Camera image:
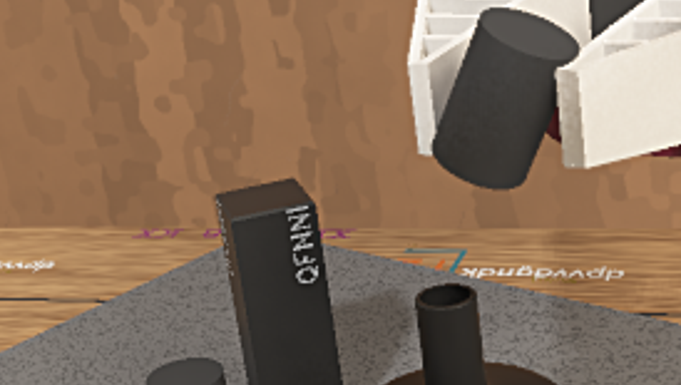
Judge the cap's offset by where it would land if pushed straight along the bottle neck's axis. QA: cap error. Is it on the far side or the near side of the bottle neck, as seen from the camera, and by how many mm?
Near side, 10.0 mm
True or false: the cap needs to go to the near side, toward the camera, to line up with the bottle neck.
False
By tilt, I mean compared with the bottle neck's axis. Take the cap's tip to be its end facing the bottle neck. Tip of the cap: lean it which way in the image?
Right
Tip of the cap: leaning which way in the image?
Left
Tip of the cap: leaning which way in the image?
Left
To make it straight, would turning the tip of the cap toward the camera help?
Yes
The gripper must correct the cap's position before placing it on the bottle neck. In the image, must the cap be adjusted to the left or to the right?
To the left
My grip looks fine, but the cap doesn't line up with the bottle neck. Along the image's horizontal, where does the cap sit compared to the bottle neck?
To the right of it.
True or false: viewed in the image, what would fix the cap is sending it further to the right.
False
